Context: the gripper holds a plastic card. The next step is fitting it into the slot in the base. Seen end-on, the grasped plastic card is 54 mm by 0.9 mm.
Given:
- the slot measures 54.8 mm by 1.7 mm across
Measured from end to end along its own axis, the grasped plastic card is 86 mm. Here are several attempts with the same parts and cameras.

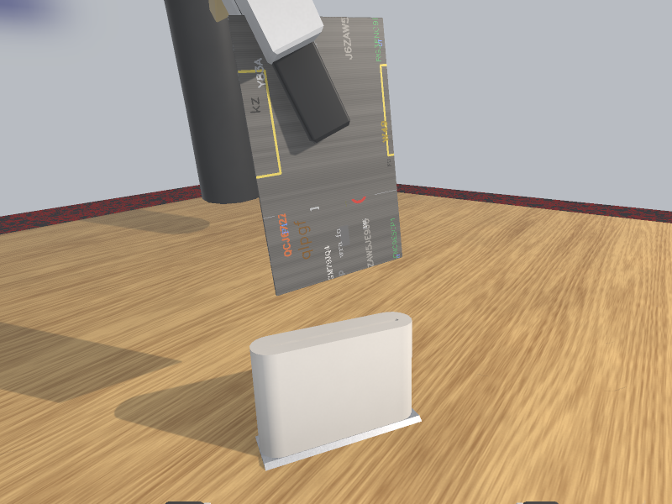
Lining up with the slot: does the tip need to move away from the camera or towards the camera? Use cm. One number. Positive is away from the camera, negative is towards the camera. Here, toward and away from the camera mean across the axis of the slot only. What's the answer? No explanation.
+0.6
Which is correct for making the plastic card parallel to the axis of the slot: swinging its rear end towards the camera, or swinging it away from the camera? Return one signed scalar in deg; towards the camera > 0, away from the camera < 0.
-2
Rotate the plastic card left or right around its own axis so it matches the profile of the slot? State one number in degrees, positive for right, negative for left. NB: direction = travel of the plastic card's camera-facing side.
-8
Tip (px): (344, 275)
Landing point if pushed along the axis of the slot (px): (346, 338)

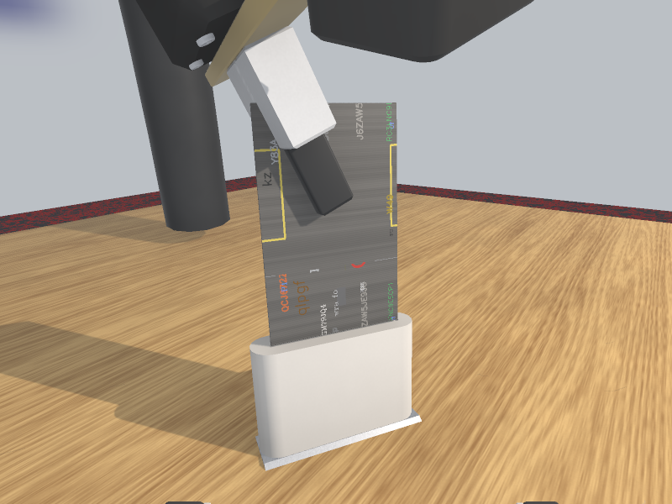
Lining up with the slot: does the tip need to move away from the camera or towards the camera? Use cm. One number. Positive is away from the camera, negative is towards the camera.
0.0
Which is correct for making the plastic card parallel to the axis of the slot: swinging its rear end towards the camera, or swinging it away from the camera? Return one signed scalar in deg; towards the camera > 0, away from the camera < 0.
0
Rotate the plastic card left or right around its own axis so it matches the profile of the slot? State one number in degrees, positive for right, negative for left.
0
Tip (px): (337, 331)
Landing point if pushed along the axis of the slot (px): (337, 332)

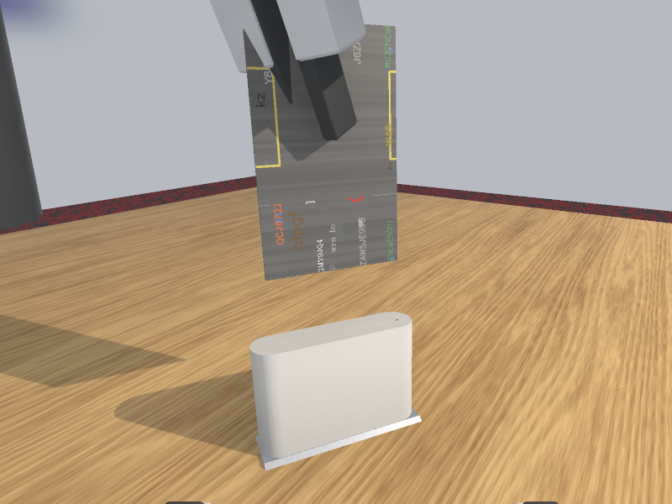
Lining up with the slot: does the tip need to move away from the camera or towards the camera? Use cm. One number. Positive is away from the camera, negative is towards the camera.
0.0
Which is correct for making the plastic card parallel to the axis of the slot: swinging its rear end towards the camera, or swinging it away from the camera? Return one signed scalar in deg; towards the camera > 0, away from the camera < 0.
0
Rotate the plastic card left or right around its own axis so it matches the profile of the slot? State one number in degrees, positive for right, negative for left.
0
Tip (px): (335, 269)
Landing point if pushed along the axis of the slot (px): (337, 331)

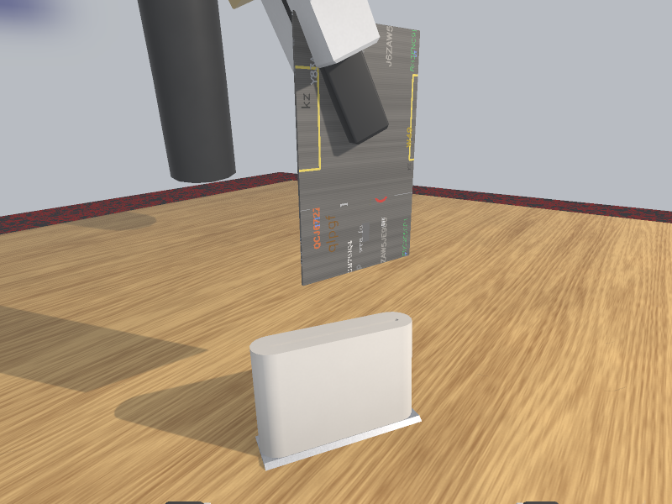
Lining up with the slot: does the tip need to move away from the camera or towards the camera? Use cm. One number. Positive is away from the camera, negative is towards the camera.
-0.4
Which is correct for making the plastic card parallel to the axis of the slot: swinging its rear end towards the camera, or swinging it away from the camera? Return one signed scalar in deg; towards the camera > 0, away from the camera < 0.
-4
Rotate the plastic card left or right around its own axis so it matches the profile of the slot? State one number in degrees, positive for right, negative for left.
-15
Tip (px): (360, 269)
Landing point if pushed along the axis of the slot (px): (362, 327)

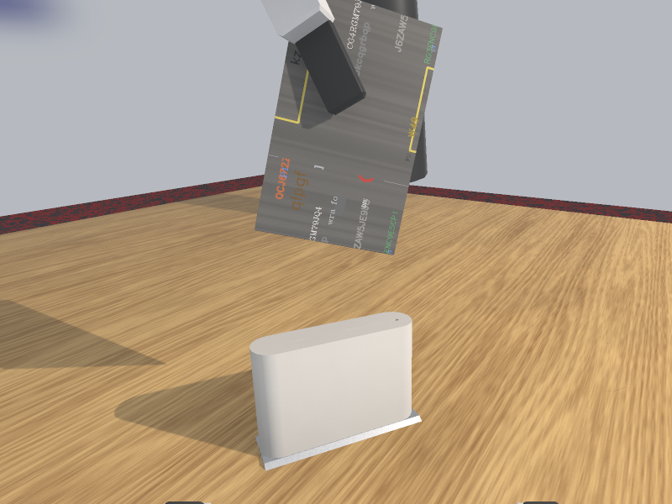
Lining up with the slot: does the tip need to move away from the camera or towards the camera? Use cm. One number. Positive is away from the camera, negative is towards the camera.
+0.1
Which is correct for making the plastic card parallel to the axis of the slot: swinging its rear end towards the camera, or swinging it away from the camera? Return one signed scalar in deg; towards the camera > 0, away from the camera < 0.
+8
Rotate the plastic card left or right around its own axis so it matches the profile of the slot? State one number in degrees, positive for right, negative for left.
+10
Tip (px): (326, 243)
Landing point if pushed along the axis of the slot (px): (331, 333)

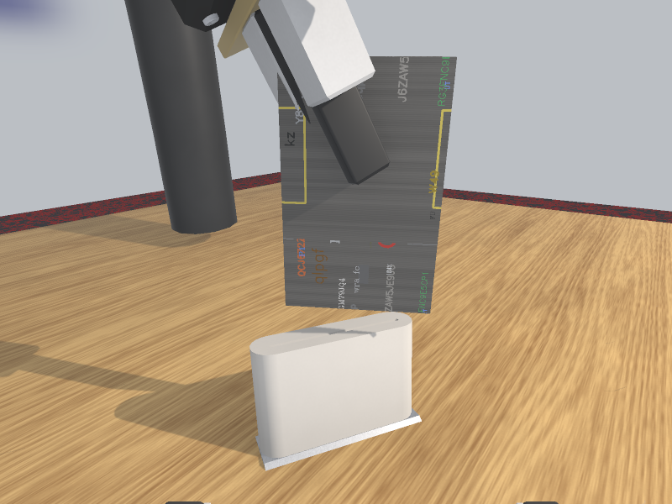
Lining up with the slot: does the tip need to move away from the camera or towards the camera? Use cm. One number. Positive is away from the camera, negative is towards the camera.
+0.7
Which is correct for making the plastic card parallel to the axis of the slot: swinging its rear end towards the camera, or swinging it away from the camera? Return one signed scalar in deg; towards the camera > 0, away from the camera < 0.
-7
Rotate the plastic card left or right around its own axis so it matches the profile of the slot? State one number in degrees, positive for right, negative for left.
+28
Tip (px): (356, 309)
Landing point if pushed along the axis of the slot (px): (357, 338)
